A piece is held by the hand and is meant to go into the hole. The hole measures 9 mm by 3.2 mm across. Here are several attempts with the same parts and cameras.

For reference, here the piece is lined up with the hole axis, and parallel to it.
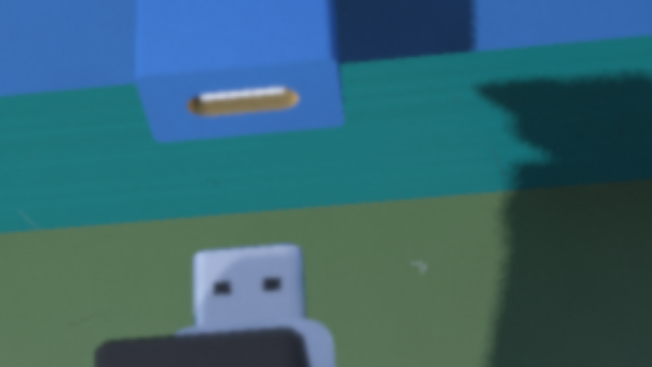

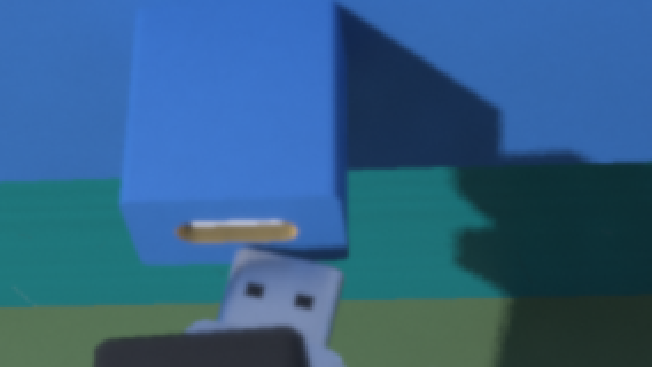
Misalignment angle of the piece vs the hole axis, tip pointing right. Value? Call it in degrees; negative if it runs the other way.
12.9
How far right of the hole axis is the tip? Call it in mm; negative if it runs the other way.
4.1
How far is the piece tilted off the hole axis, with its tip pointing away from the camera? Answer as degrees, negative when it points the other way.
-2.0
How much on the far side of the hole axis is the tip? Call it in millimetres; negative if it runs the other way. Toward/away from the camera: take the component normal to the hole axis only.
2.6

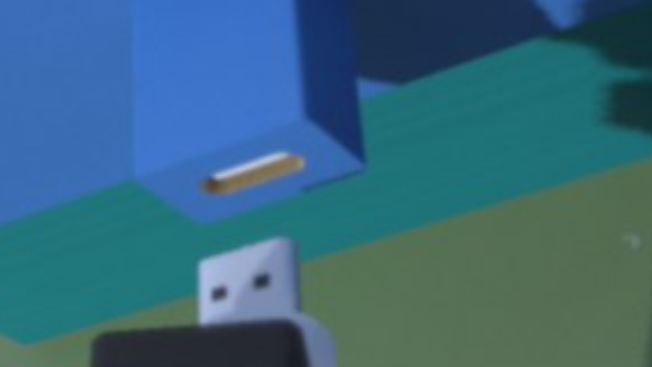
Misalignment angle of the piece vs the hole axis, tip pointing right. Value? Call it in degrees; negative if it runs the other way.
1.2
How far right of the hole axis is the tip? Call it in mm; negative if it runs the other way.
-0.6
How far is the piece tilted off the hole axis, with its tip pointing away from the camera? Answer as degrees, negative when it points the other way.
1.9
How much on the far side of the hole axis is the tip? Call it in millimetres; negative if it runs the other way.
-1.3

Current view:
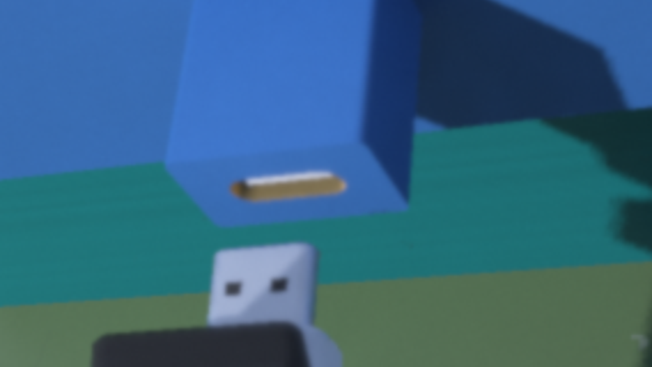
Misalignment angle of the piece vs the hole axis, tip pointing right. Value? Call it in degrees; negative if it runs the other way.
-1.6
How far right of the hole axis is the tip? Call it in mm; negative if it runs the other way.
-0.8
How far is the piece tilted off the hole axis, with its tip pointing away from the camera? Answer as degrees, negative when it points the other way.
-2.8
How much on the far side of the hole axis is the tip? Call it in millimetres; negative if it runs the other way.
3.7

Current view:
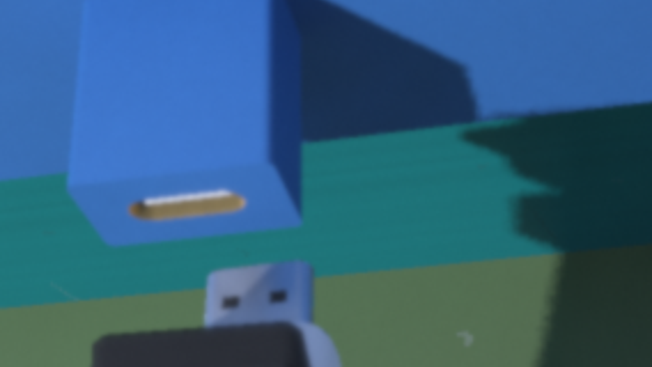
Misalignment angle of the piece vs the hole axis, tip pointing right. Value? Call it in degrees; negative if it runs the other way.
2.2
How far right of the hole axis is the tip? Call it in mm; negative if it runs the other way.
5.7
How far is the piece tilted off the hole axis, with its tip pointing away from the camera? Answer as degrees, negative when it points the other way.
10.1
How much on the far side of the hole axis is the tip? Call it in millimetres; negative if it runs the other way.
4.5

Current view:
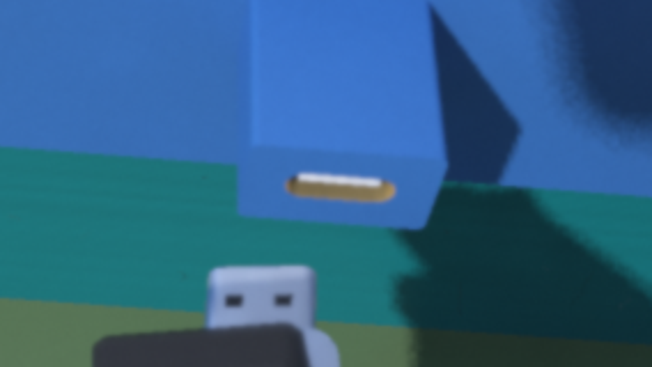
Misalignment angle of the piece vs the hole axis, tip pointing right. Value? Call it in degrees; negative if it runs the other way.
3.3
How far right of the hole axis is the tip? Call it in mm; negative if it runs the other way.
-6.3
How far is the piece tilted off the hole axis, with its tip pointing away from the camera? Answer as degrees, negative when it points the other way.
5.0
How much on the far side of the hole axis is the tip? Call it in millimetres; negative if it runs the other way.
-2.5

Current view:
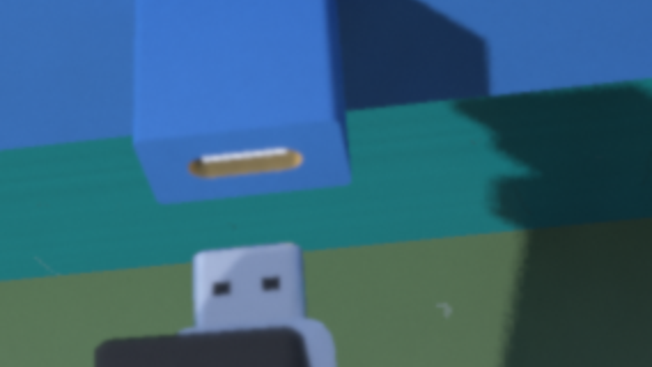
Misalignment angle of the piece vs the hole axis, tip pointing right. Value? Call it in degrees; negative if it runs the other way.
0.0
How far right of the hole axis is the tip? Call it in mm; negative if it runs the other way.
0.0
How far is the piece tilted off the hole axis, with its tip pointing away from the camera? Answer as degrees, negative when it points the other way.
0.1
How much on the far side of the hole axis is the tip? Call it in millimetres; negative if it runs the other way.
-0.1

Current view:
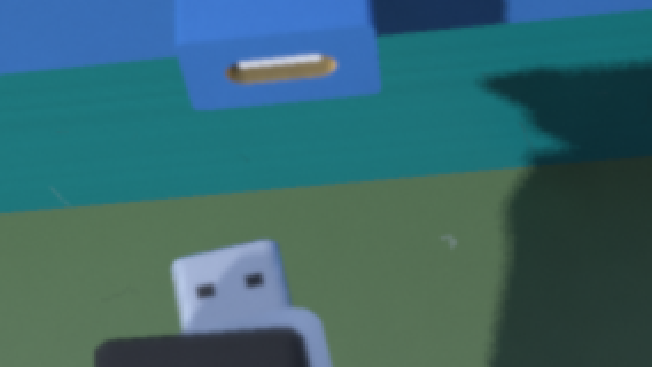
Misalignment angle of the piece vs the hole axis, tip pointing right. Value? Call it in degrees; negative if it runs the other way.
-8.6
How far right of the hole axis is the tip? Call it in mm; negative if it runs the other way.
-4.9
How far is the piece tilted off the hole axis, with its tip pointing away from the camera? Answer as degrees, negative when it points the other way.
2.3
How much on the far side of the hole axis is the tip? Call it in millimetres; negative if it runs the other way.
0.7
